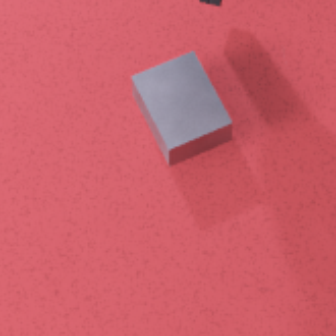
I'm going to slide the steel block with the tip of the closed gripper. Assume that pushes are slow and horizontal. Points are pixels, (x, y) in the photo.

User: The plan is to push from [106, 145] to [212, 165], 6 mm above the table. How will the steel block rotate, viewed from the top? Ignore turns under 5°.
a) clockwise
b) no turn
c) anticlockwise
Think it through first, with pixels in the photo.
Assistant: In the photo, it goes mostly right.
The center of mass is at [181, 108].
The push's line passes below the center of mass.
Pushing right, below the center of mass, turns it counterclockwise.
Answer: c
